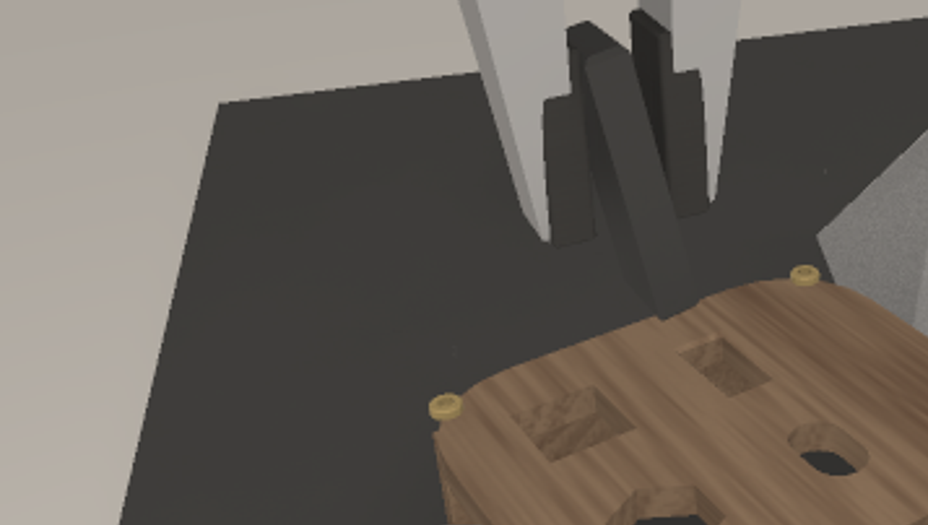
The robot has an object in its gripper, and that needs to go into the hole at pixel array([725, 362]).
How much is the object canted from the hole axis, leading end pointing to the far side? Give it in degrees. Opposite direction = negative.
3
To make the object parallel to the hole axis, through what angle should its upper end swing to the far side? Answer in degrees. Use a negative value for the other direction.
3
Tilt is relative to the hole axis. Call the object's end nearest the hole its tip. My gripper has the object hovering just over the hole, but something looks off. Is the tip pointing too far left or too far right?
Too far right.
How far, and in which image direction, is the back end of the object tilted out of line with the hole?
10° to the left
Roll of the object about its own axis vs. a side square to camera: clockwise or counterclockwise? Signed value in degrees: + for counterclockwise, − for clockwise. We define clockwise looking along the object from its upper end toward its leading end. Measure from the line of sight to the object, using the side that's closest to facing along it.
15
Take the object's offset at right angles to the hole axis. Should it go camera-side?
No.
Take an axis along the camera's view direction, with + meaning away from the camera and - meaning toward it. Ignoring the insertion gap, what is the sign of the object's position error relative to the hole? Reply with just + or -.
-
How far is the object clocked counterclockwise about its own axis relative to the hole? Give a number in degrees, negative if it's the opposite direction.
-7
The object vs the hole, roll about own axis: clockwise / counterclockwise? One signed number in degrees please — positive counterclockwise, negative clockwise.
-7
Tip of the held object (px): [662, 295]
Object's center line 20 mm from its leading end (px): [630, 187]
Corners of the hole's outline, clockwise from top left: [678, 349], [721, 333], [774, 376], [730, 394]
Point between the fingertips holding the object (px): [620, 213]
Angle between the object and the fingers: 11°
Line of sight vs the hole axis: 57°
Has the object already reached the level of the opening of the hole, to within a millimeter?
No
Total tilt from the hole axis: 10°
